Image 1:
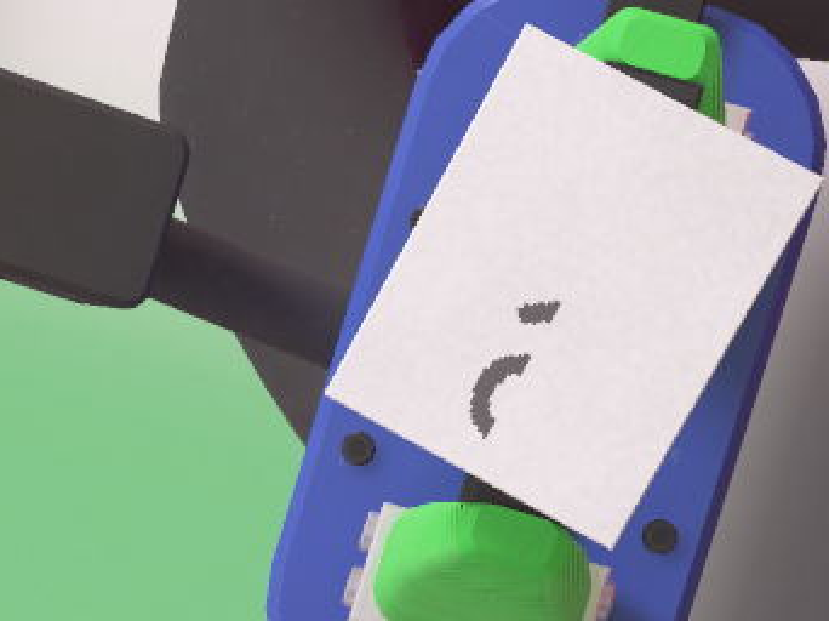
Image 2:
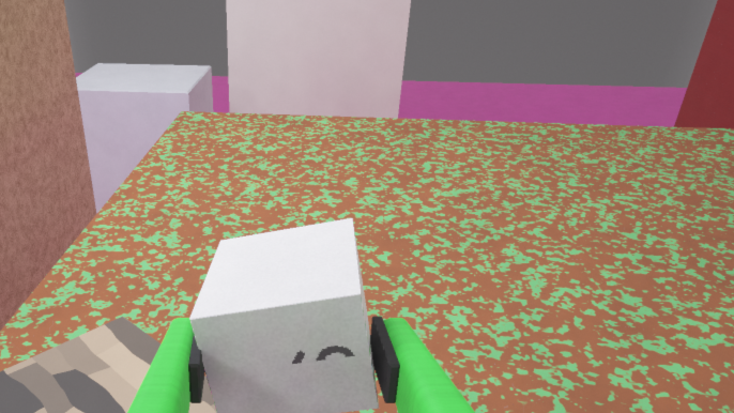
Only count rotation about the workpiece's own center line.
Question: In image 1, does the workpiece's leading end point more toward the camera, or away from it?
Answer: toward
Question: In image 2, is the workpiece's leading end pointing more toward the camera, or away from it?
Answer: away
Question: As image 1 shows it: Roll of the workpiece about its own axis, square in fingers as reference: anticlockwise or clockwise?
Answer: clockwise
